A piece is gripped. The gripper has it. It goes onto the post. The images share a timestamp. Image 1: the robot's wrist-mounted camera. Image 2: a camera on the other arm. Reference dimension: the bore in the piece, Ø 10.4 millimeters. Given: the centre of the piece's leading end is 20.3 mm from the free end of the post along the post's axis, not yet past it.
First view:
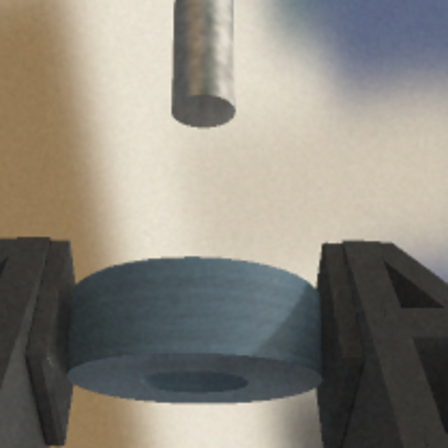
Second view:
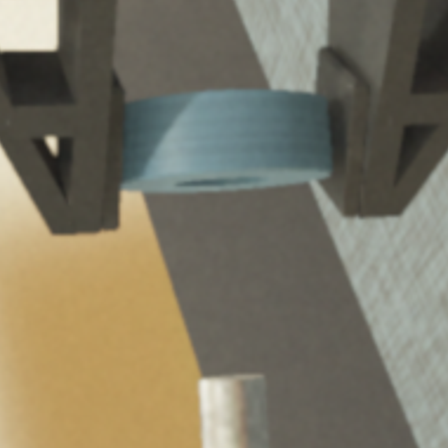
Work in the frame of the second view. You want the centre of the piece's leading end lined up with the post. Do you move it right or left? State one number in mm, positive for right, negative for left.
0
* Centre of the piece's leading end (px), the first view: [195, 299]
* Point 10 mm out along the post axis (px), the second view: [225, 278]
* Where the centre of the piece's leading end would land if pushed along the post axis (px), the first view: [197, 118]
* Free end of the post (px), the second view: [231, 377]
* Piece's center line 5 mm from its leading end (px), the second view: [219, 136]
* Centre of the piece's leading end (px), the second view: [222, 182]
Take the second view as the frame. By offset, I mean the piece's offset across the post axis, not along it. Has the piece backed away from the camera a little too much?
Yes
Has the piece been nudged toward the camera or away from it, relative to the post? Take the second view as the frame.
Away from it
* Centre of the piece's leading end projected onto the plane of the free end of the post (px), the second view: [233, 376]
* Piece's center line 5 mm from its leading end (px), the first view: [195, 349]
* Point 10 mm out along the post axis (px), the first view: [202, 197]
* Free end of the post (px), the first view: [203, 111]
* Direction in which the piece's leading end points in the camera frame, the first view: [0.02, -0.96, 0.29]
